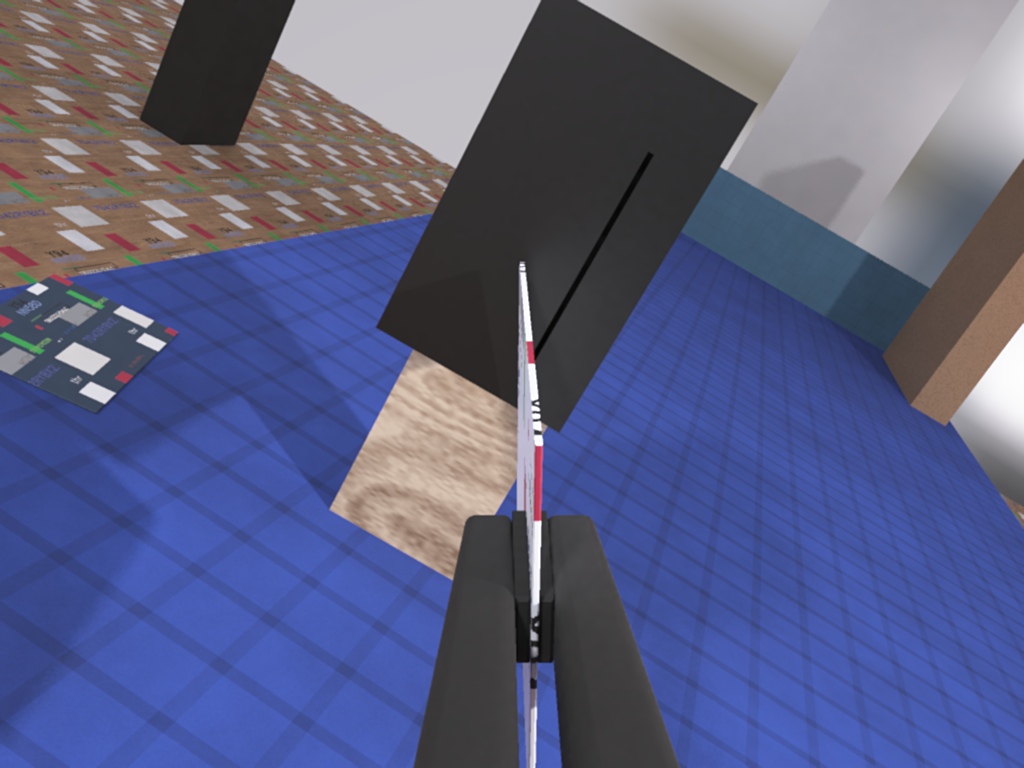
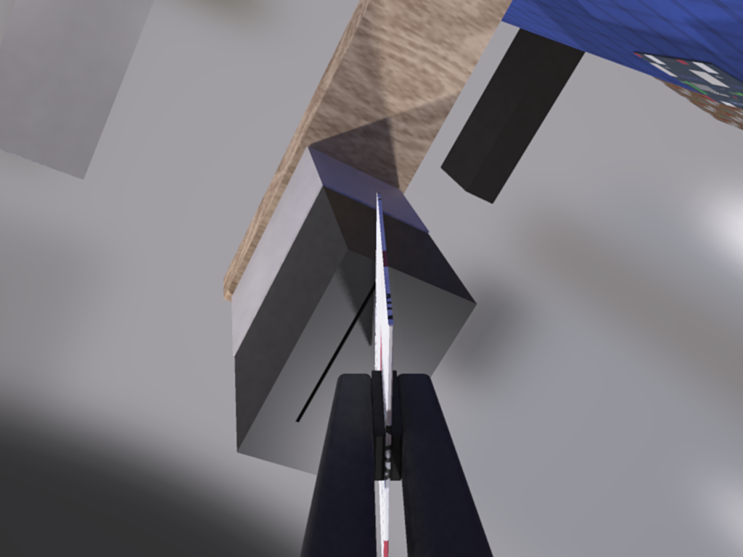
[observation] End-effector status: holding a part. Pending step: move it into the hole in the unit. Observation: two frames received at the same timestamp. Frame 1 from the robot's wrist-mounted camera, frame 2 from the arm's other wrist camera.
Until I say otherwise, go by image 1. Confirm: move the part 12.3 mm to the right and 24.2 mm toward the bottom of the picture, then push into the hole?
No. That move goes the wrong way. Swing the part's tail end 10° to the left and 5° toward the top of the picture, pivoting on its tip. Turn it 28° clockwise, as seen from its tail end. Move the part 12.3 mm to the right and 24.2 mm toward the top of the picture. Then guide it straight in.
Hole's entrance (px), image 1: [582, 273]
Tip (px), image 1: [520, 387]
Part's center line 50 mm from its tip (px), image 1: [526, 501]
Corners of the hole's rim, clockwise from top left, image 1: [645, 156], [651, 159], [523, 380], [518, 377]
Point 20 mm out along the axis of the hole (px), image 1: [572, 291]
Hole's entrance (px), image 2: [336, 354]
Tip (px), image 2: [377, 283]
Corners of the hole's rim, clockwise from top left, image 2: [374, 282], [378, 284], [300, 420], [296, 418]
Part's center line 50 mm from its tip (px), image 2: [382, 366]
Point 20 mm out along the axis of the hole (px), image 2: [346, 391]
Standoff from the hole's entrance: 2.4 mm
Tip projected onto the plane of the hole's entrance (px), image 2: [375, 279]
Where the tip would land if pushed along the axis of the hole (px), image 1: [522, 384]
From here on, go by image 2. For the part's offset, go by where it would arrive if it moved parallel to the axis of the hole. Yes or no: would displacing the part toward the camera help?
No
